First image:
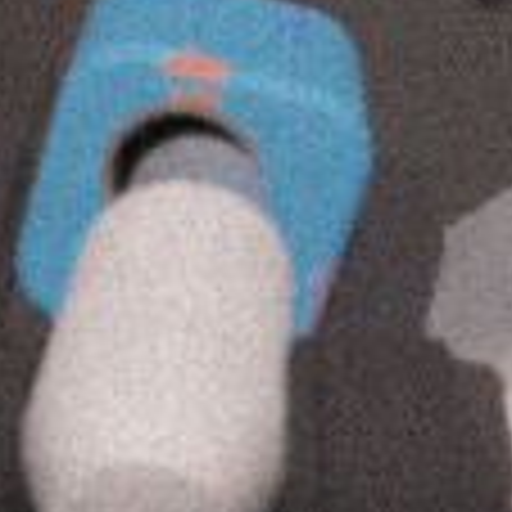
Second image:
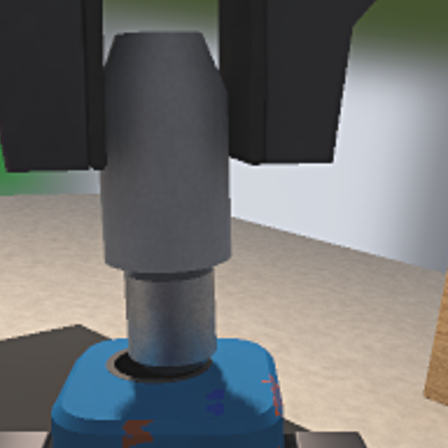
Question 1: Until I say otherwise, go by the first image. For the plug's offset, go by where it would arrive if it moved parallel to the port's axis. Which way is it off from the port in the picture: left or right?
Right
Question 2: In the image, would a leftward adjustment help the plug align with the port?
Yes
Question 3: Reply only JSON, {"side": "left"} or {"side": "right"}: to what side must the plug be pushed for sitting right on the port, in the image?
{"side": "left"}
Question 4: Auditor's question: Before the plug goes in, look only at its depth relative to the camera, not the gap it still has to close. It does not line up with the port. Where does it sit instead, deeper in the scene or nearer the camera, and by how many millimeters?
Deeper in the scene, 1 mm
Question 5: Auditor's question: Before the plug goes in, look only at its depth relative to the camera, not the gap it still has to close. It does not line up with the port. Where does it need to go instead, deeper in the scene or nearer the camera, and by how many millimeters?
Nearer the camera, 1 mm
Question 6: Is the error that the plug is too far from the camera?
Yes
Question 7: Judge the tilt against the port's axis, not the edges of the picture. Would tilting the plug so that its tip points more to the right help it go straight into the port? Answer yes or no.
no
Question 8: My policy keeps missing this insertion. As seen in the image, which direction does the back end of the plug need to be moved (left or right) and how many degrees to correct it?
Right, 2 degrees
